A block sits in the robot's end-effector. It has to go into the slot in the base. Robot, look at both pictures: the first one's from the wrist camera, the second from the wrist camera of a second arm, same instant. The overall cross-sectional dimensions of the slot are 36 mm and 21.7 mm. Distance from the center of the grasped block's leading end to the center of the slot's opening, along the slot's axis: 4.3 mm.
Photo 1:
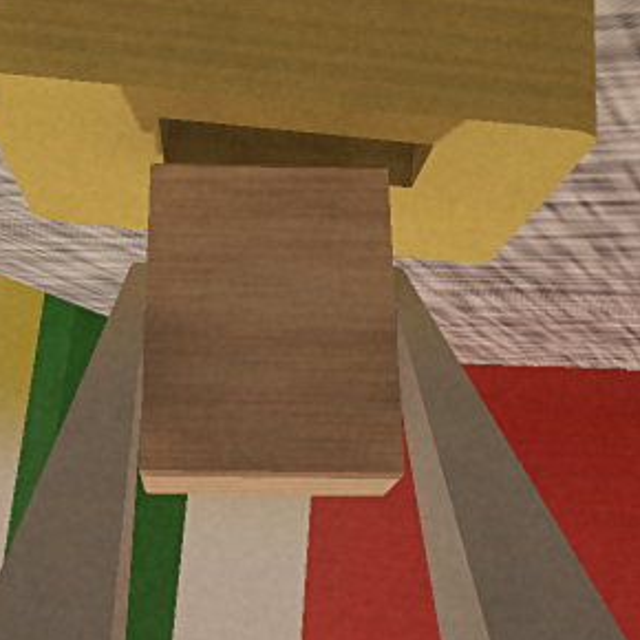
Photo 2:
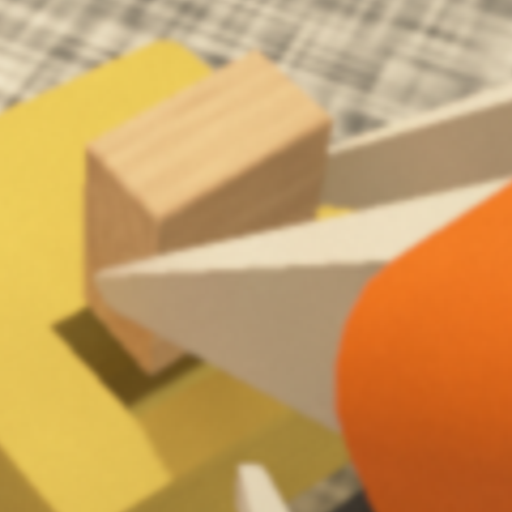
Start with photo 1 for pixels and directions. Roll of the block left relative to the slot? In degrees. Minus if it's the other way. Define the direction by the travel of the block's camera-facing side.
0

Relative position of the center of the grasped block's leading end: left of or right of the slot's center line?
left

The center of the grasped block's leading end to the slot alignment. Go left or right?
right

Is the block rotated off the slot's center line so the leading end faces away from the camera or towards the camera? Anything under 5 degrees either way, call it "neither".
neither

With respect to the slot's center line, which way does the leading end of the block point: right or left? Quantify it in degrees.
5 degrees left

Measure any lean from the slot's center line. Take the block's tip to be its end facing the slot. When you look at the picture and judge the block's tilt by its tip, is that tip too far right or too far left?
The tip is too far left.
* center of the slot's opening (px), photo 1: (291, 154)
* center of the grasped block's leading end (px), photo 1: (266, 184)
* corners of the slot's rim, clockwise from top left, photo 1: (158, 117), (434, 144), (411, 187), (163, 162)
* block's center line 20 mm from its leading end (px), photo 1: (267, 332)
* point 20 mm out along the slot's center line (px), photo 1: (279, 301)
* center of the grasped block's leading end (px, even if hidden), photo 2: (195, 289)
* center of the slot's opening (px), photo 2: (181, 319)
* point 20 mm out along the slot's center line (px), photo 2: (192, 231)
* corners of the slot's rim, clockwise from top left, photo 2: (48, 326), (224, 230), (313, 312), (134, 419)
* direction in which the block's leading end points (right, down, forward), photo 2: [0.01, 0.68, 0.73]
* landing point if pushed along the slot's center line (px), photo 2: (193, 307)
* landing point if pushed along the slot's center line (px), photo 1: (268, 153)
